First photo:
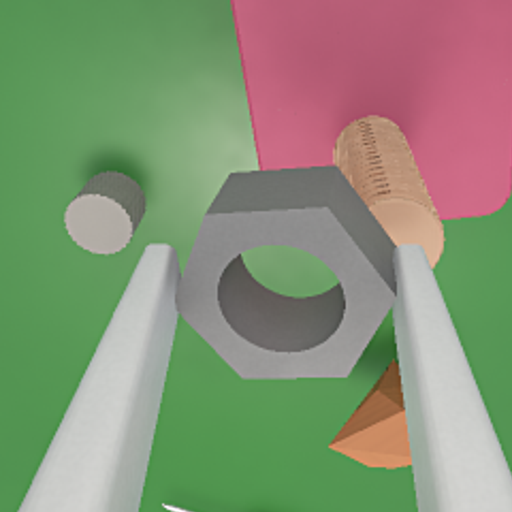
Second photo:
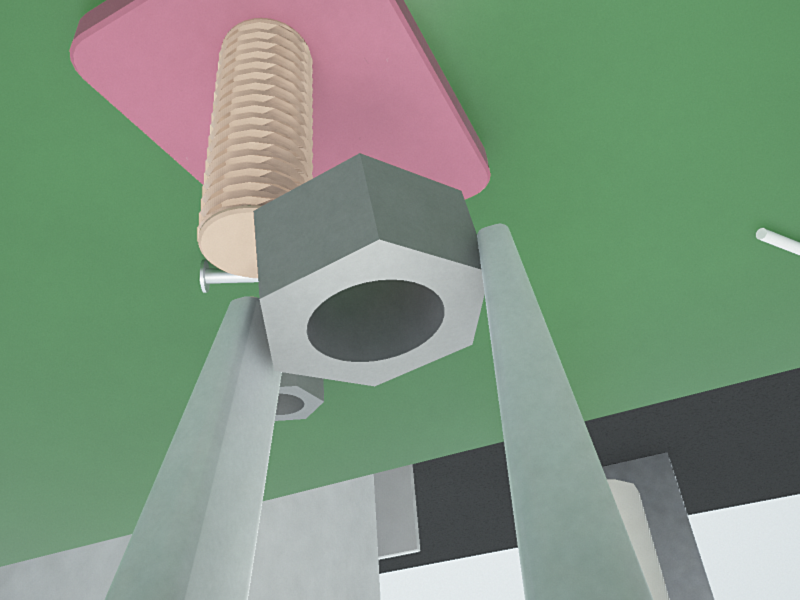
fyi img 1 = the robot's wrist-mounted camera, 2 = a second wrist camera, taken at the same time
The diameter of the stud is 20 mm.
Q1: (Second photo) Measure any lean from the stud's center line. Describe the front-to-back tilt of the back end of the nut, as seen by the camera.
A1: Leaning toward the camera

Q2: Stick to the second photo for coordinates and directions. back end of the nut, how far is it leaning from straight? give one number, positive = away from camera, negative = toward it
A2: -4°

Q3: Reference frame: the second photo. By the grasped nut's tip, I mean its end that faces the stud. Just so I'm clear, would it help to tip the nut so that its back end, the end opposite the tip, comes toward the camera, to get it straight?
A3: No

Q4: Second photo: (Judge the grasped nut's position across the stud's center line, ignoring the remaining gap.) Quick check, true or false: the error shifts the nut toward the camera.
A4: True

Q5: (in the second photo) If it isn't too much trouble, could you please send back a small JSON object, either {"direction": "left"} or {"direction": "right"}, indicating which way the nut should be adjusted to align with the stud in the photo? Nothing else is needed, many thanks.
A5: {"direction": "left"}

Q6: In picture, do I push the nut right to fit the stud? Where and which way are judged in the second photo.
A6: No

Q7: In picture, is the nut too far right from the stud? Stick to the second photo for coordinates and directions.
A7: Yes

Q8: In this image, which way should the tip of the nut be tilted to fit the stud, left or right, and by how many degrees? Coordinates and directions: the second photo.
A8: Right, 6 degrees
